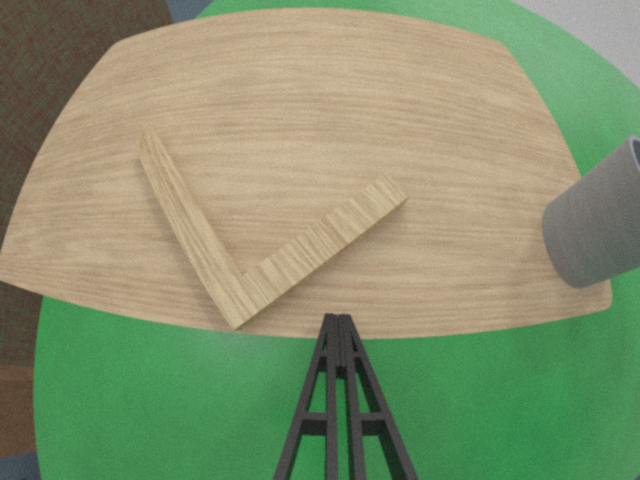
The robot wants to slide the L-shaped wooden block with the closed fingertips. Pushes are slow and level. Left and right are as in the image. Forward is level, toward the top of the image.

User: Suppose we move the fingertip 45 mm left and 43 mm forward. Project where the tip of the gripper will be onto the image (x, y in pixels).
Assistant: (253, 239)

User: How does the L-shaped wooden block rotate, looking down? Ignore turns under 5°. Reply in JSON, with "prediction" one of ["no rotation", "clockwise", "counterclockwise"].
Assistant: {"prediction": "no rotation"}

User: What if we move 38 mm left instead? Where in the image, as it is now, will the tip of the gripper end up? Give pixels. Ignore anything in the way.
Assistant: (261, 319)
